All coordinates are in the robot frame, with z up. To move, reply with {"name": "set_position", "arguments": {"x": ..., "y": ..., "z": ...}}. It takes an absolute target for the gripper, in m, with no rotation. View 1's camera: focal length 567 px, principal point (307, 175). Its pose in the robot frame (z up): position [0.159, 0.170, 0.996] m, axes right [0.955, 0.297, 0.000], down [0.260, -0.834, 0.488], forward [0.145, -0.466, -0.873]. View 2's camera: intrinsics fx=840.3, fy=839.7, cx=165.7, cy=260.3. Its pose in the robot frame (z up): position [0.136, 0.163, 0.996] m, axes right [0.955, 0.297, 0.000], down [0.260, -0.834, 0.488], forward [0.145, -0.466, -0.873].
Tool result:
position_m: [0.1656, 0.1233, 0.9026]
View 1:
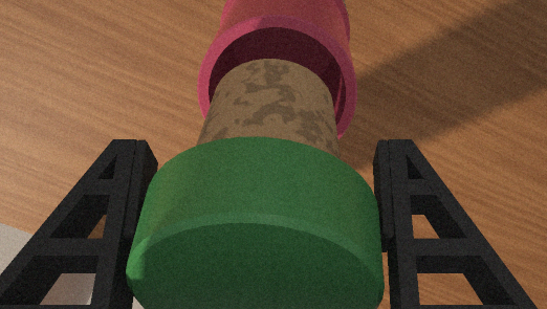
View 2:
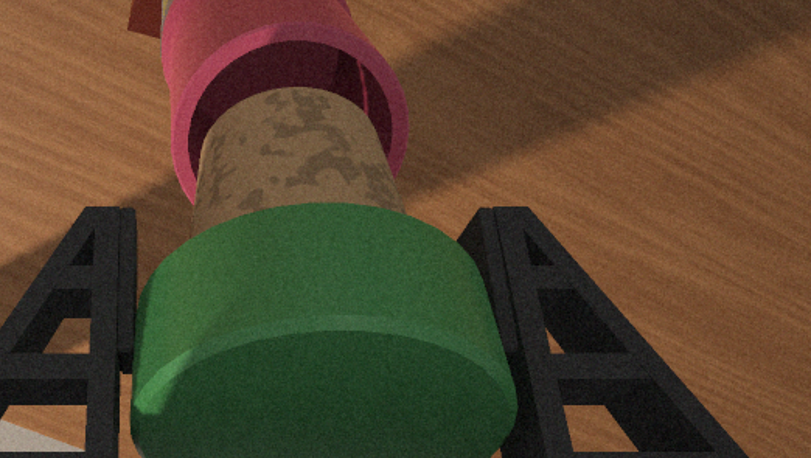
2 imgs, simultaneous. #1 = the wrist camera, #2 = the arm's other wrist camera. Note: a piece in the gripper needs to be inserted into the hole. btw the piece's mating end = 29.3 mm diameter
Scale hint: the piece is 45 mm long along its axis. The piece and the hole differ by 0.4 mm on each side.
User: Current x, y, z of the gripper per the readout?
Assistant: [0.1656, 0.1233, 0.9026]
